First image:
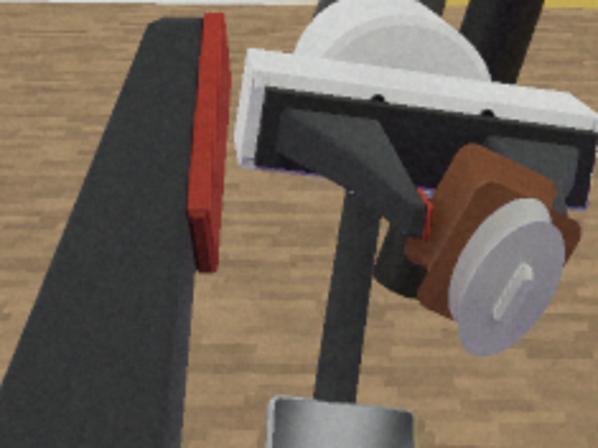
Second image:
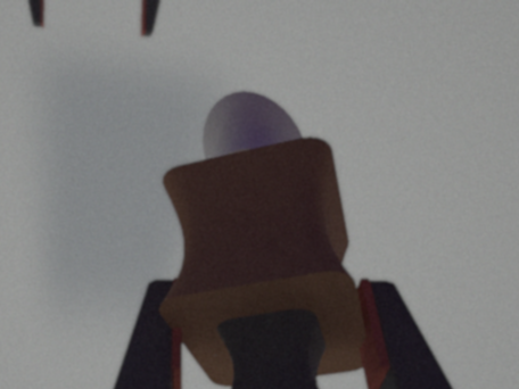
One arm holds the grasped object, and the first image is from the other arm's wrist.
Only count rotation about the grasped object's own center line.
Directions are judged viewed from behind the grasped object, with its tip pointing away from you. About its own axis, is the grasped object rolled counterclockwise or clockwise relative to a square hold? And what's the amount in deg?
Counterclockwise, 18 deg

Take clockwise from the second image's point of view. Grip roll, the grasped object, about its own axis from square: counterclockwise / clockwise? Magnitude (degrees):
Counterclockwise, 18 deg

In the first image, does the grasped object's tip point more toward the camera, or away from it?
Toward
